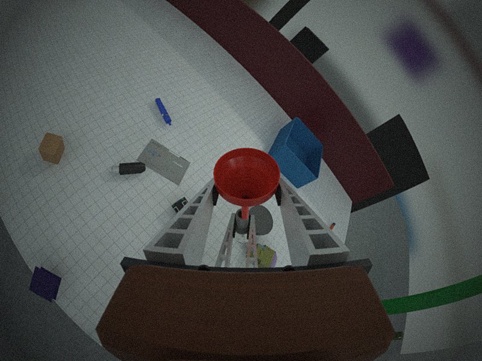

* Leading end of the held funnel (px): [244, 216]
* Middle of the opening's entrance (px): [242, 213]
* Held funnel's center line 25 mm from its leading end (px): [245, 206]
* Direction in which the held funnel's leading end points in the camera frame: [0.00, 0.59, 0.81]

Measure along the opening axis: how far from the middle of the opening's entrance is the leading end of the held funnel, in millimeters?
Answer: Can't tell exactly from this far: probably 0 to 5 mm. A closer look would settle it.
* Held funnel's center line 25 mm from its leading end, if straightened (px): [244, 207]

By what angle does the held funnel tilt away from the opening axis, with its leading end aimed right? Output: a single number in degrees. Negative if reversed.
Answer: -2

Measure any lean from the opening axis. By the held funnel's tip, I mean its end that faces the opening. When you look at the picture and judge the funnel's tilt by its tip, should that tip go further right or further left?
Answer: The tip should go further right.

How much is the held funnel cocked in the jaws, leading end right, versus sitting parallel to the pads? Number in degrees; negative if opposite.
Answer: -2

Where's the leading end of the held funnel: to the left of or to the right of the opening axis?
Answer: Right

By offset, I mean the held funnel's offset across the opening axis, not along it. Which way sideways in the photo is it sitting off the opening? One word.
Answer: right
